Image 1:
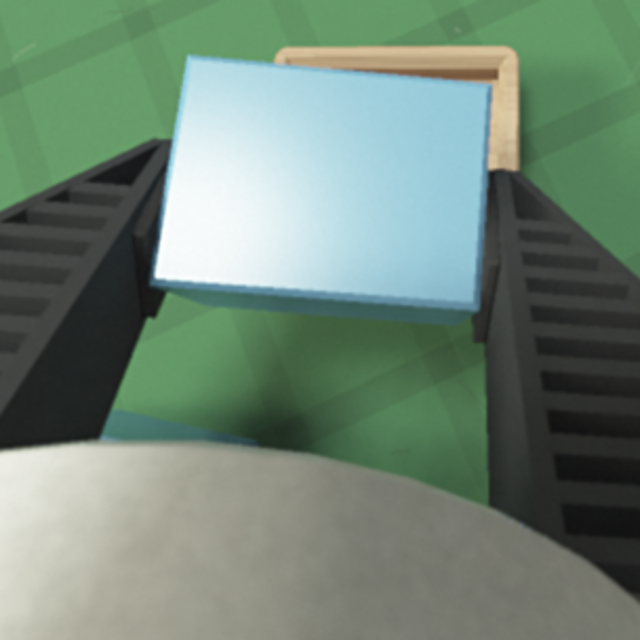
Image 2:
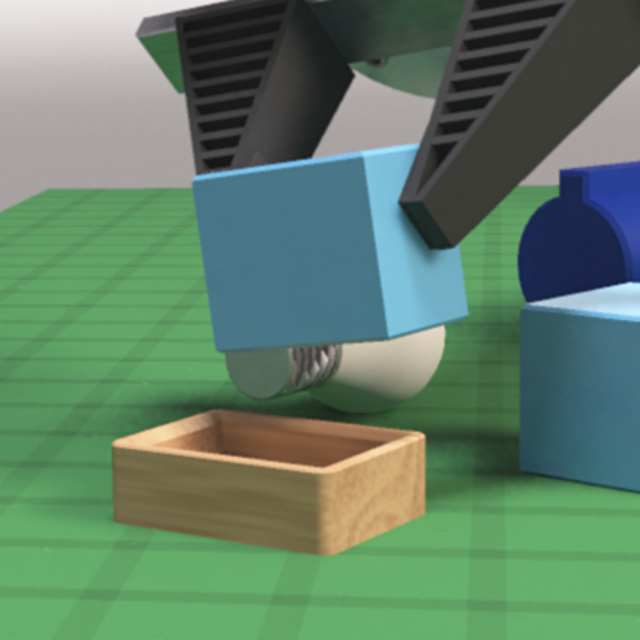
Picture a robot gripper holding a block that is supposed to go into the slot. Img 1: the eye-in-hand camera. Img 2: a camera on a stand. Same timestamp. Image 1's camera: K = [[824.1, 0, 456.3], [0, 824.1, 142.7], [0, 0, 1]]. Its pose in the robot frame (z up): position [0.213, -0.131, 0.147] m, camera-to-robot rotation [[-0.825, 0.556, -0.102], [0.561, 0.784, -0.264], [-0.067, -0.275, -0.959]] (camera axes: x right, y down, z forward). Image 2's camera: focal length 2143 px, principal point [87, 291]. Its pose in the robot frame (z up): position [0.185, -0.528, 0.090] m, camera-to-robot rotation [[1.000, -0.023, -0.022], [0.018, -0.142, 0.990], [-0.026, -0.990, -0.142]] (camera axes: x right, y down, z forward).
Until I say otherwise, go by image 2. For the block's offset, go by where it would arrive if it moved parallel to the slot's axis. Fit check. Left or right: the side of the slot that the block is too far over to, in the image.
Right
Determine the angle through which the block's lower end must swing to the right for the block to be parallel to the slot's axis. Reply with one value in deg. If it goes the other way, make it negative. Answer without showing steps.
-7
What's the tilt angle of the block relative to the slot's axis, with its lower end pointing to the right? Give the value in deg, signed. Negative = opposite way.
7
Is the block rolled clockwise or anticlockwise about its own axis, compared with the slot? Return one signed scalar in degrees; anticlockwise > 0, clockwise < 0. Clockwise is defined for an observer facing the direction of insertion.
-3
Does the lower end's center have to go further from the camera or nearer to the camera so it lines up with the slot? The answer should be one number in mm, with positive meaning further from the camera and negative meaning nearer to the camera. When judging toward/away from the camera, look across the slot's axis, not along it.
-13
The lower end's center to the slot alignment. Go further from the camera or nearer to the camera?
nearer
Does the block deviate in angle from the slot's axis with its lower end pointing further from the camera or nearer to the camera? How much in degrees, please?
5° nearer
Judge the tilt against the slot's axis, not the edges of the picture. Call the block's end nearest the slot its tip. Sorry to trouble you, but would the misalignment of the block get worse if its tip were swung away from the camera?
No
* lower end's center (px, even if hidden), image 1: [342, 225]
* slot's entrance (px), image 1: [391, 138]
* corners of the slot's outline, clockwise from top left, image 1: [293, 64], [498, 64], [496, 218], [280, 215]
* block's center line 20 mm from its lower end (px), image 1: [335, 198]
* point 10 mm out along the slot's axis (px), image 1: [382, 120]
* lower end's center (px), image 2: [342, 337]
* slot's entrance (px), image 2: [268, 437]
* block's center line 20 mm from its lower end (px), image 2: [326, 222]
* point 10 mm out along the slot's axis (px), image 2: [267, 379]
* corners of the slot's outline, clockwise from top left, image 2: [134, 441], [222, 413], [401, 434], [319, 465]
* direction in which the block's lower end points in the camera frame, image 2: [0.14, 0.99, 0.05]
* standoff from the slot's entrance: 15 mm
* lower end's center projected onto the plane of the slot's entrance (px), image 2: [342, 421]
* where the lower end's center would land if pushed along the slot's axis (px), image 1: [361, 242]
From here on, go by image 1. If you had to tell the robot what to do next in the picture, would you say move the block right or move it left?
I'd say move it right.
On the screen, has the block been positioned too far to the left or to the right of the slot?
It has been positioned too far to the left.
